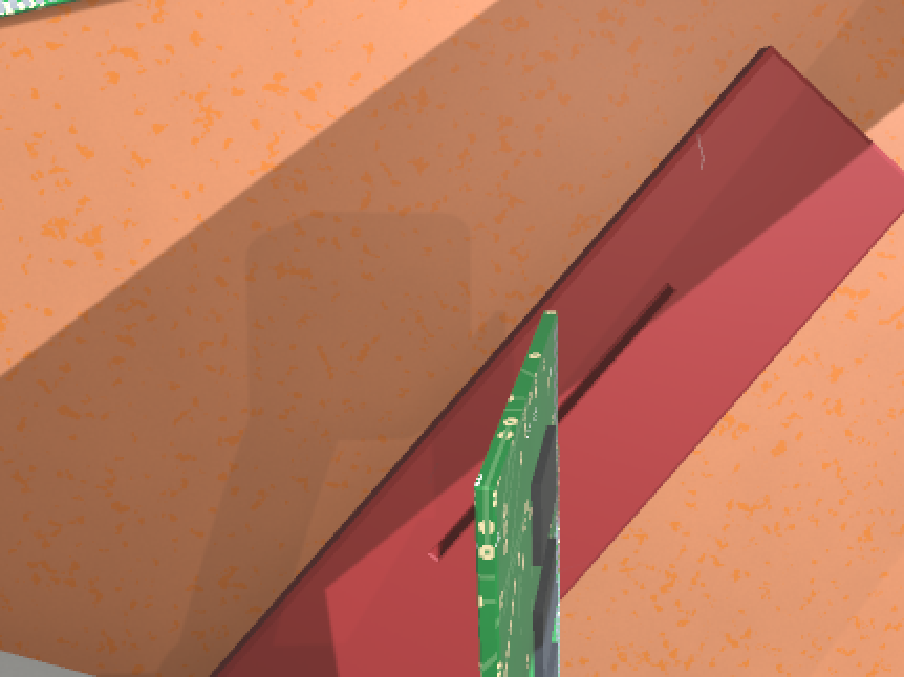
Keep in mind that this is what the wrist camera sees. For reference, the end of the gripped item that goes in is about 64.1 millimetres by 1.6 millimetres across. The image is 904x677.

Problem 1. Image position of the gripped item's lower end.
(553, 543)
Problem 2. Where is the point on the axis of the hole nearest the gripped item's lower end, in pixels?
(545, 540)
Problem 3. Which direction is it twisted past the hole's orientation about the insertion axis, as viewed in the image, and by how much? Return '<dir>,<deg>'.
counterclockwise,41
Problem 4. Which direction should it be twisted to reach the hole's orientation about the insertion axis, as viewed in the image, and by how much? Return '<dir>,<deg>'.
clockwise,41
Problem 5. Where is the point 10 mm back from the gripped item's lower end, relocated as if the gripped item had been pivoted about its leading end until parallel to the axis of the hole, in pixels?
(551, 594)
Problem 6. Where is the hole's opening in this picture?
(552, 422)
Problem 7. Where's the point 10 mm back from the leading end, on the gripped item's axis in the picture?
(542, 600)
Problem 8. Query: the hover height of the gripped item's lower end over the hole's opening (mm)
35.2
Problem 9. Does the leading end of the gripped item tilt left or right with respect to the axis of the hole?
Right
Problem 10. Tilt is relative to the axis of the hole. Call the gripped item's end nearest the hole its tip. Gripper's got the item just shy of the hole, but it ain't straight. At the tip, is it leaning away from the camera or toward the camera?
Toward
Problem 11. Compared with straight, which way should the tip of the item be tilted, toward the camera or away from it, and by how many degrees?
Away from the camera, 5°
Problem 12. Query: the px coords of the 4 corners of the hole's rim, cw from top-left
(664, 288), (672, 294), (441, 556), (432, 550)
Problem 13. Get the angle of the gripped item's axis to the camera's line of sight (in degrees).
38
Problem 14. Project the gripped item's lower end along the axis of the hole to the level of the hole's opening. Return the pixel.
(557, 424)
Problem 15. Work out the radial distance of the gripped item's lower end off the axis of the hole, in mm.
1.0
